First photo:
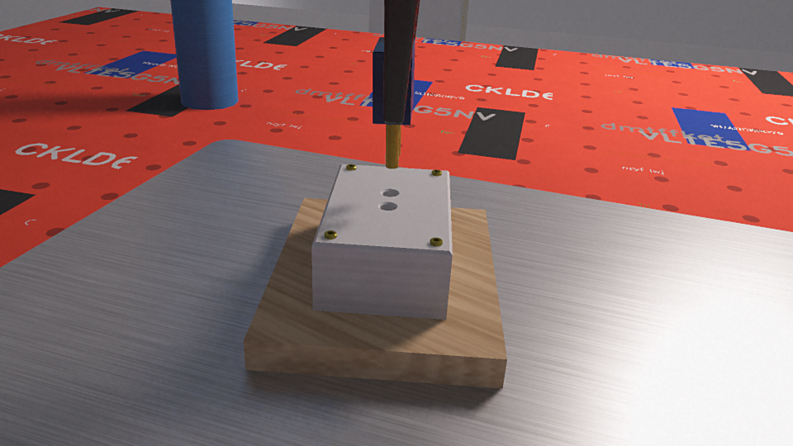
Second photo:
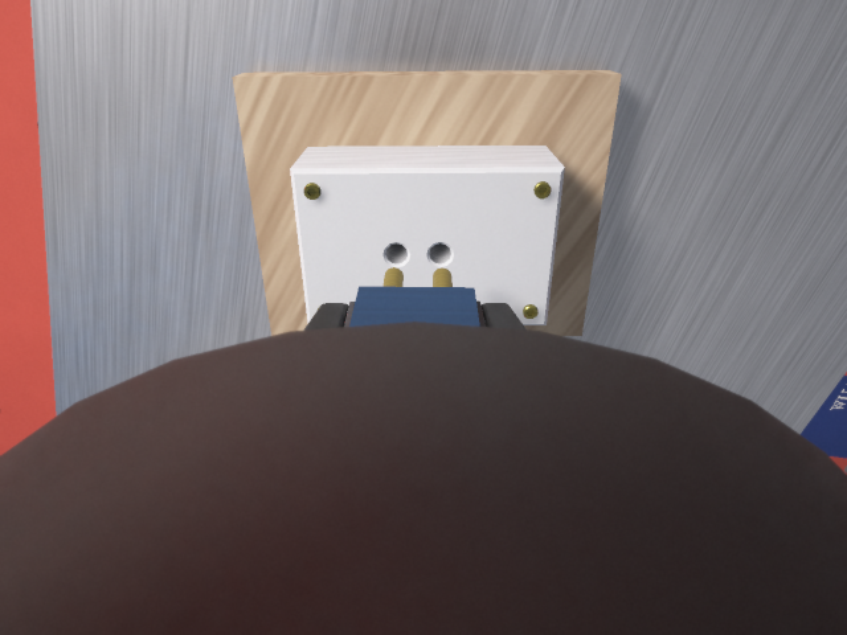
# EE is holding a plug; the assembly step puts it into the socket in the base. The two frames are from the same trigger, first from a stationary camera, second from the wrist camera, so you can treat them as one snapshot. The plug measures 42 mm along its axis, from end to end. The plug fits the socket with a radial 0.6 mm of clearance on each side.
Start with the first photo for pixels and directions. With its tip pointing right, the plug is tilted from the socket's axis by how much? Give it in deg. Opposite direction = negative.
2
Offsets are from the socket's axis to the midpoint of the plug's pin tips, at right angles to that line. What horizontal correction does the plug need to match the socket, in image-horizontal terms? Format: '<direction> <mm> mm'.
left 1.0 mm
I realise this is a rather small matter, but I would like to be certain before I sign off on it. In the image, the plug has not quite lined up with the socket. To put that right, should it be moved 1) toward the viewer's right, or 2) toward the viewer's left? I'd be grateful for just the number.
2
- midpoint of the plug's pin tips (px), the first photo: (393, 160)
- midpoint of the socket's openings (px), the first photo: (388, 199)
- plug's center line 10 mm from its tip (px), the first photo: (393, 134)
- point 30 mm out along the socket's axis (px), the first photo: (392, 124)
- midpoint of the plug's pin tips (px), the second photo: (418, 276)
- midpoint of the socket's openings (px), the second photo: (418, 254)
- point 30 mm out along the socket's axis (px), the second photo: (417, 306)
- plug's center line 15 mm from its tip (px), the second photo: (416, 305)
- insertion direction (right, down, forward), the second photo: [0.00, -0.47, 0.88]
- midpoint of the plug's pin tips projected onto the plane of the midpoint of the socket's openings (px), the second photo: (418, 251)
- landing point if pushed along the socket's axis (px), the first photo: (391, 199)
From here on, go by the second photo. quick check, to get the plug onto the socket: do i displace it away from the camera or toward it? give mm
away from the camera, 1.0 mm
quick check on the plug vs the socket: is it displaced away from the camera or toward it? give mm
toward the camera, 1.0 mm
